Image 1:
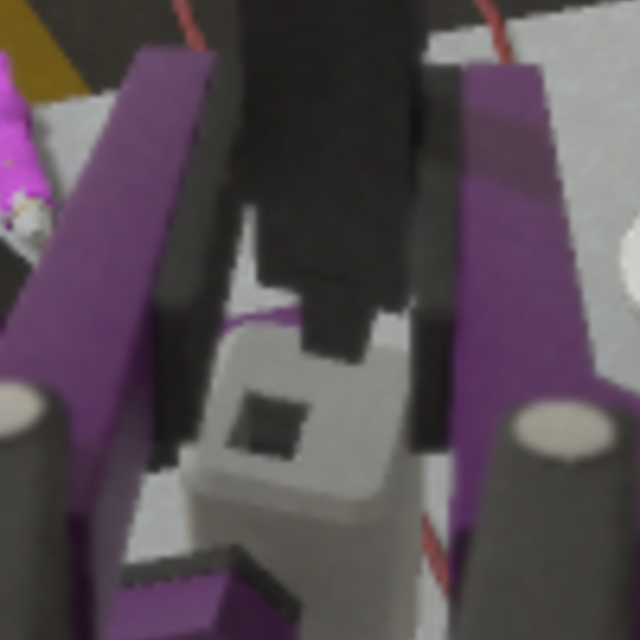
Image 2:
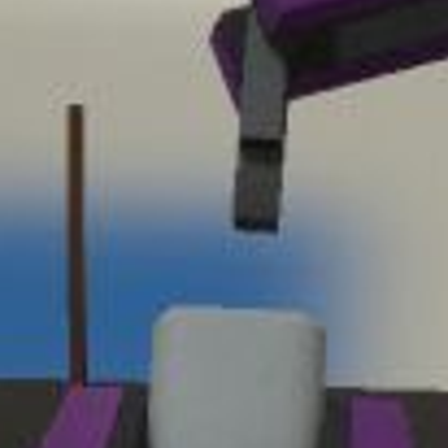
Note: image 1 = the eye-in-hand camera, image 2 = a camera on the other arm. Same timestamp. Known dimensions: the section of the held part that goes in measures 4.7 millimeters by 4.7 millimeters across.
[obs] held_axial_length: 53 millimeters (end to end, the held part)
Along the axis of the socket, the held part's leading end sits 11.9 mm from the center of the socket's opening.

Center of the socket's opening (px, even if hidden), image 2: (262, 322)
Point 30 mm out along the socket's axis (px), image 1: (258, 182)
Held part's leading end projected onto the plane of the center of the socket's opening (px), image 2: (249, 335)
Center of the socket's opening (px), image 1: (269, 425)
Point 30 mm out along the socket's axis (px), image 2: (276, 42)
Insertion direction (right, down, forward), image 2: [-0.03, 0.98, -0.18]
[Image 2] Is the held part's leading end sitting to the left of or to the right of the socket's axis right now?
Left
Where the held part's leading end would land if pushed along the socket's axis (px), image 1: (339, 423)
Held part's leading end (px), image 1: (339, 335)
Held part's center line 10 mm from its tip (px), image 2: (262, 135)
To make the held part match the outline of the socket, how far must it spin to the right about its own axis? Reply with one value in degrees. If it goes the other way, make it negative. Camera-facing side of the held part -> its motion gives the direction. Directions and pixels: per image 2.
0.9
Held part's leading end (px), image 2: (255, 225)
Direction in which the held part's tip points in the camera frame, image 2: [-0.06, 0.98, -0.18]
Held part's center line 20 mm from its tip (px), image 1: (336, 171)
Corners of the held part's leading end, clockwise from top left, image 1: (317, 304), (377, 317), (361, 367), (300, 354)
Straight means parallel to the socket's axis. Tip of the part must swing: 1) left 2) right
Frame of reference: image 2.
2
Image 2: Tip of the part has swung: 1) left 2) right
1
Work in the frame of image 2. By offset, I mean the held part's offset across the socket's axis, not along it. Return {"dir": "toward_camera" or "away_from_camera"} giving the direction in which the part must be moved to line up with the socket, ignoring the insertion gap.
{"dir": "toward_camera"}
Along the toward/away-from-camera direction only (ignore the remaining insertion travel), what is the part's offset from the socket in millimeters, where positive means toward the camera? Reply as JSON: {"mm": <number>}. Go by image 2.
{"mm": -5.4}
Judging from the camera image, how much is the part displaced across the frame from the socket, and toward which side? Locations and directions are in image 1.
5.5 mm toward the right
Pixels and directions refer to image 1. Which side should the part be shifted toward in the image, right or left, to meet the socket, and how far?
Left, 5.5 mm
